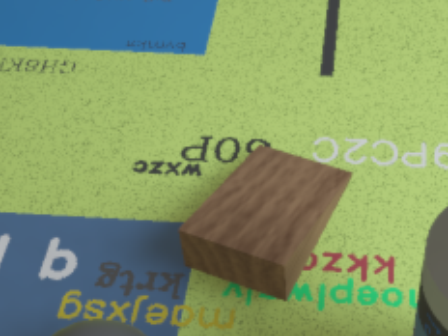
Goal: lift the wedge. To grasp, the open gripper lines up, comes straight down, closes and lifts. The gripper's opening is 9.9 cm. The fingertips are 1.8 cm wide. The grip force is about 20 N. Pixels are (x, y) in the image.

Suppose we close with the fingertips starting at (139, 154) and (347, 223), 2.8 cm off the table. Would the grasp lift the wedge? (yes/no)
no
